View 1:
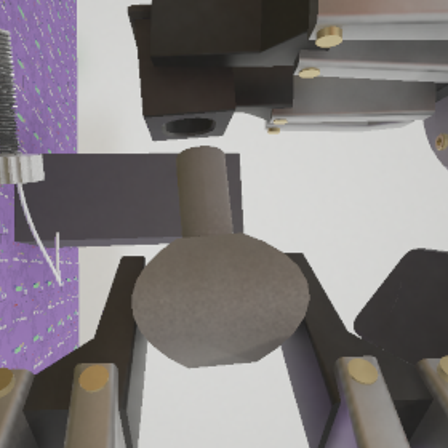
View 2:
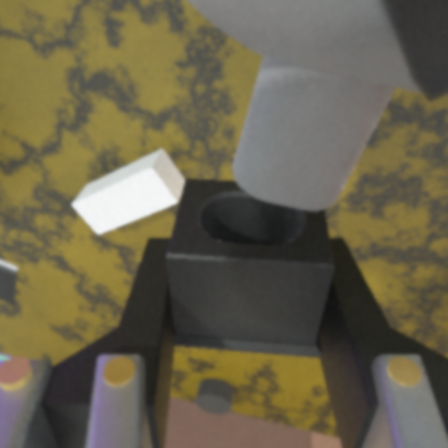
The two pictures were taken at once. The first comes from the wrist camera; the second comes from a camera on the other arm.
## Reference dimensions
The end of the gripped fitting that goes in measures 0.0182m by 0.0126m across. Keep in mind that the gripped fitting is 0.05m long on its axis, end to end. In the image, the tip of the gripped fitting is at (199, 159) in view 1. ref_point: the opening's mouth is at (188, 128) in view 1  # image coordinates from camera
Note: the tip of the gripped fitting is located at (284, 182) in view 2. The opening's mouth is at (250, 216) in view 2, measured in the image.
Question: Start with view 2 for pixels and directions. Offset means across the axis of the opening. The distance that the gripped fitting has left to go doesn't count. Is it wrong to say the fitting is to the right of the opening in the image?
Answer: No
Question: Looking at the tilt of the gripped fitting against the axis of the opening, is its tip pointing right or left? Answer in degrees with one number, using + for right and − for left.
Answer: -12.1
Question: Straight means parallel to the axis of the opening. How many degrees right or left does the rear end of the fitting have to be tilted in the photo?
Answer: 12.1° left.
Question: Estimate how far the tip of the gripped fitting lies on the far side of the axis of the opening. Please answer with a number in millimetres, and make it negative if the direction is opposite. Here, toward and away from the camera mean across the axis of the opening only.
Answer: -2
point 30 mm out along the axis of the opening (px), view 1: (197, 236)
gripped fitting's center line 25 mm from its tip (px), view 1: (208, 253)
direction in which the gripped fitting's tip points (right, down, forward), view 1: [-0.09, -0.98, 0.20]
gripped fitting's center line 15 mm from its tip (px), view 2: (316, 101)
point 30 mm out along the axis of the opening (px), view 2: (260, 54)
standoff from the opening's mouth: 10 mm
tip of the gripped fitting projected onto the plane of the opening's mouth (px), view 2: (279, 225)
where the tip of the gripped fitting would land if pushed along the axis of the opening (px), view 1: (196, 122)
